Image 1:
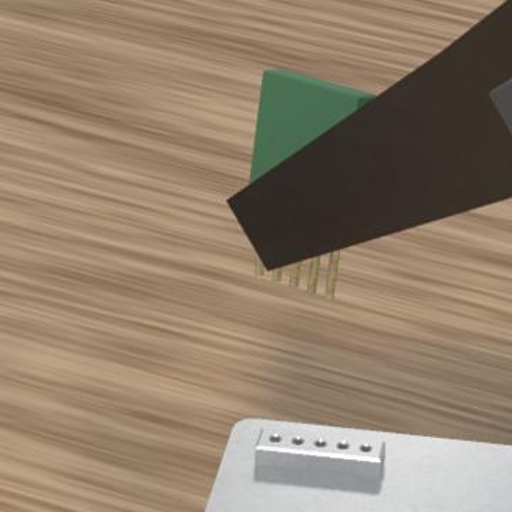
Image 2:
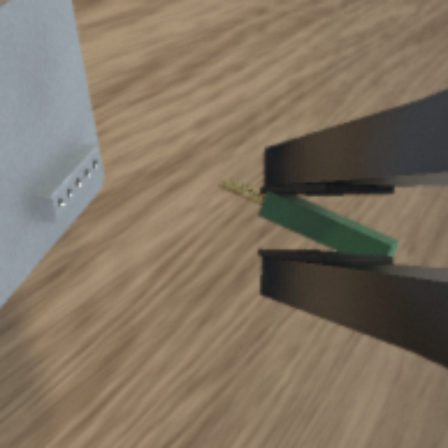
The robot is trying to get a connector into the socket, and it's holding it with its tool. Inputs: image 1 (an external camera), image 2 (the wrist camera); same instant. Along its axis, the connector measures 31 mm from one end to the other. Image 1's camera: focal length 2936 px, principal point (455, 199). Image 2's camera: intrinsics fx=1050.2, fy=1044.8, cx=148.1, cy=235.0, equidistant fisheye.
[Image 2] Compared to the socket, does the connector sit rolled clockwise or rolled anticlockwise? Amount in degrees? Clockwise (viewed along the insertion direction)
Clockwise, 32.9°
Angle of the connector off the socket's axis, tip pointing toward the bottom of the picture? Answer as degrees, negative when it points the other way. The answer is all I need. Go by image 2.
-17.6
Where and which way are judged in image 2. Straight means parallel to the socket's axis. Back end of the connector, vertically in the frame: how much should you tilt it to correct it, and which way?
17.6°, up
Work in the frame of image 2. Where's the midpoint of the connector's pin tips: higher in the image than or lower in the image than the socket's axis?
Higher
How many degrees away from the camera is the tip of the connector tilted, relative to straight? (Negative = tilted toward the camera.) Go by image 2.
-7.5°
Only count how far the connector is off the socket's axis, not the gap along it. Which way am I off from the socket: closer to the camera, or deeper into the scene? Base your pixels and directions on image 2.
Deeper into the scene.
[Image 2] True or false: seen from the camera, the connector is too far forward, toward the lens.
False
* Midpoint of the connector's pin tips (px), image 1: (293, 286)
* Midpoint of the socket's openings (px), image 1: (320, 443)
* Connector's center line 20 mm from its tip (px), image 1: (310, 155)
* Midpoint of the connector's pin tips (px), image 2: (229, 183)
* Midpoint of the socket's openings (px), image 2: (78, 182)
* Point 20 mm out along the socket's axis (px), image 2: (178, 193)
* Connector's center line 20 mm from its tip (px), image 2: (332, 229)
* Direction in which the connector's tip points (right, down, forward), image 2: [-0.88, -0.40, 0.26]
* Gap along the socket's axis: 28 mm
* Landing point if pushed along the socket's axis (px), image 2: (89, 170)
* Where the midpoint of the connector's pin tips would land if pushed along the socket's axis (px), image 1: (291, 440)
